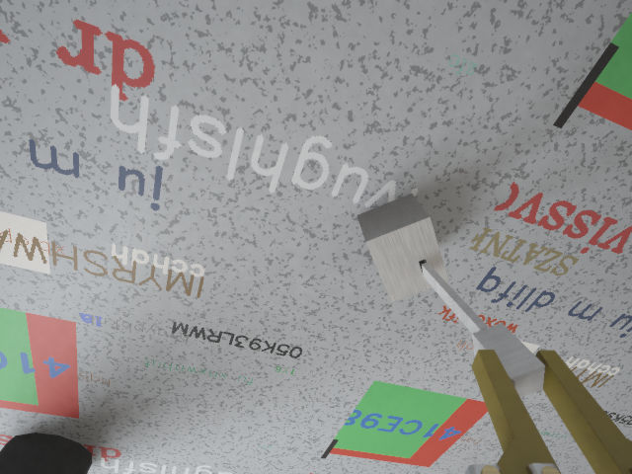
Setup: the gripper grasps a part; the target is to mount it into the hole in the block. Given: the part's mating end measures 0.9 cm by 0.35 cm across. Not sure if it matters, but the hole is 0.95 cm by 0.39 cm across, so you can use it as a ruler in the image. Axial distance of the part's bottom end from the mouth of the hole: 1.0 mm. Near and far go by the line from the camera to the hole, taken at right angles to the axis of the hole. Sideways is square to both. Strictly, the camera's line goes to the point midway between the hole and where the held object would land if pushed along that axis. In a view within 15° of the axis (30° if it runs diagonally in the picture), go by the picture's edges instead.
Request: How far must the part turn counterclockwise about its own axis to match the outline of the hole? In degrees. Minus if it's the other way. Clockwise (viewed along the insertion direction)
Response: 7

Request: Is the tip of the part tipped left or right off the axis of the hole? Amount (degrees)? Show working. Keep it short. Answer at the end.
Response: Tip at (425, 269)
50 mm back along its center line: (483, 334)
If it were straight, that would be at (465, 341)
The difference has a component of 19.4 px right
At about 2.51 px/mm, that's 19.4 / 2.51 = 7.7 mm
Its tail end leans asin(7.7 / 50) = 9° that way, so its tip points left
Answer: 9 degrees left

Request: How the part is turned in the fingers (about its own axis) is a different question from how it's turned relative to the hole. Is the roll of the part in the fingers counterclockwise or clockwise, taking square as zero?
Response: Counterclockwise
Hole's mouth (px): (424, 266)
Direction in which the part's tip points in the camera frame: [-0.18, -0.45, 0.88]
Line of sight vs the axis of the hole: 41 degrees
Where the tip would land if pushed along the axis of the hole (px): (424, 268)
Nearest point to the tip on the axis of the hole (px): (424, 267)
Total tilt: 9 degrees
